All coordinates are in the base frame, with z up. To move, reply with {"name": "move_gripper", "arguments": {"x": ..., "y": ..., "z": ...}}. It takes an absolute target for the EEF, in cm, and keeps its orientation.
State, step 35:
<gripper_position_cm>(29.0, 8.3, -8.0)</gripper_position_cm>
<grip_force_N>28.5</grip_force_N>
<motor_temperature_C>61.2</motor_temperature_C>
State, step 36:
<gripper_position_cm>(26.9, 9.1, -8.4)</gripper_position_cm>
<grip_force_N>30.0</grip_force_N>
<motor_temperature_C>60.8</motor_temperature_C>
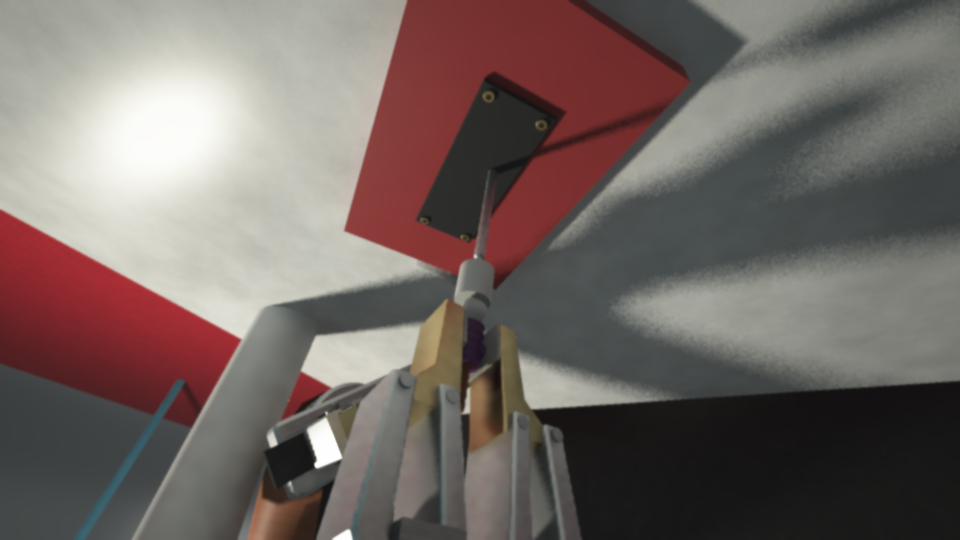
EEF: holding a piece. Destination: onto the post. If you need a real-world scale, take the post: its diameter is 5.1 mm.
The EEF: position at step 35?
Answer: (29.0, 8.3, -8.0)
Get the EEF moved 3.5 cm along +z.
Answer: {"name": "move_gripper", "arguments": {"x": 26.9, "y": 9.1, "z": -4.9}}
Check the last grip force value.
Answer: 30.0 N
